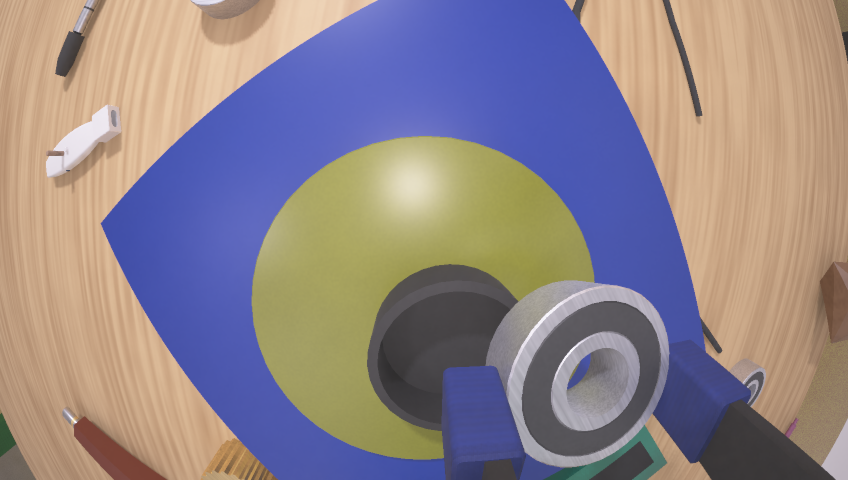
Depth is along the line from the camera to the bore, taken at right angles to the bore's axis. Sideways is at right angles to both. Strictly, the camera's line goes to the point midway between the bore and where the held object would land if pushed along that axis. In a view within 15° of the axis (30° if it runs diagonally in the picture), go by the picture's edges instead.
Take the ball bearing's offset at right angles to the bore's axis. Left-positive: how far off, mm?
-18.9 mm

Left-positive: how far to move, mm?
18.9 mm

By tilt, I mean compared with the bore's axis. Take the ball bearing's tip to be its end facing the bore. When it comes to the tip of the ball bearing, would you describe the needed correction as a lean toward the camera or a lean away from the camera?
Toward

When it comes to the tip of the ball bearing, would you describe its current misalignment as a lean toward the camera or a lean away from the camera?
Away

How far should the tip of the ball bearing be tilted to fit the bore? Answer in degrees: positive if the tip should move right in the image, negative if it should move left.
+8°

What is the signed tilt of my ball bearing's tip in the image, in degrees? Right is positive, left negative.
-8°

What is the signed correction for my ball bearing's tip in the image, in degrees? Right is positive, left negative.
8°
